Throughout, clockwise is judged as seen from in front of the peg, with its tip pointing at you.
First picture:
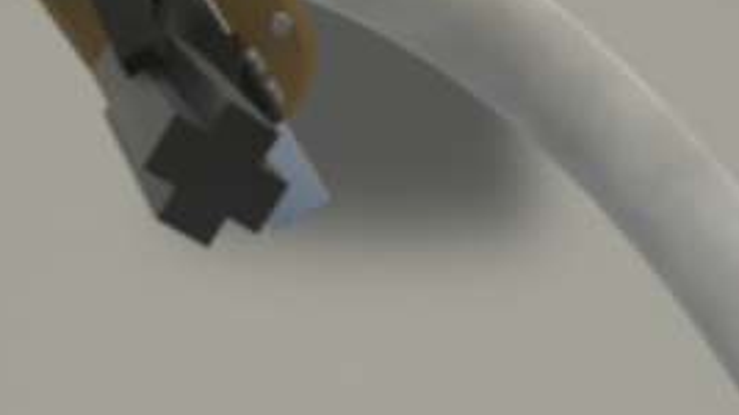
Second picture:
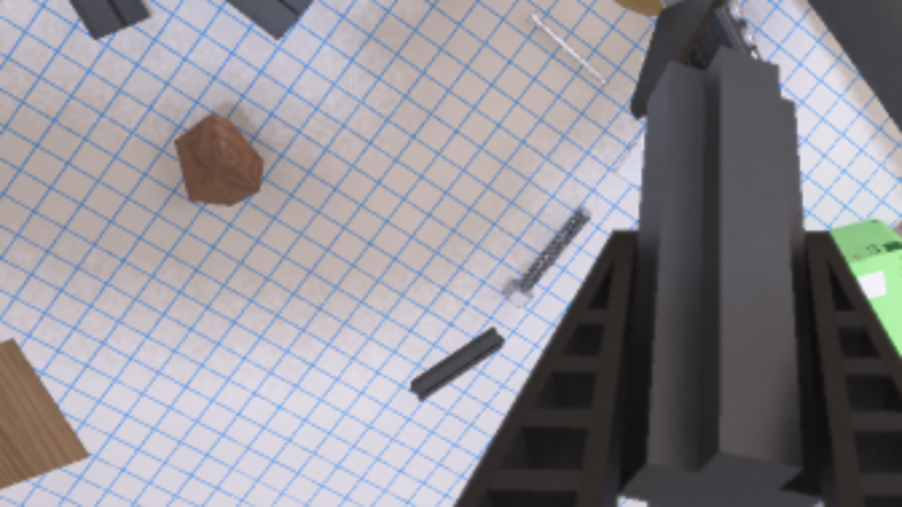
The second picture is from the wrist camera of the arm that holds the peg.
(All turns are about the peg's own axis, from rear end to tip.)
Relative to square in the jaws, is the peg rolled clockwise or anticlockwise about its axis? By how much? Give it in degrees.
anticlockwise, 24°
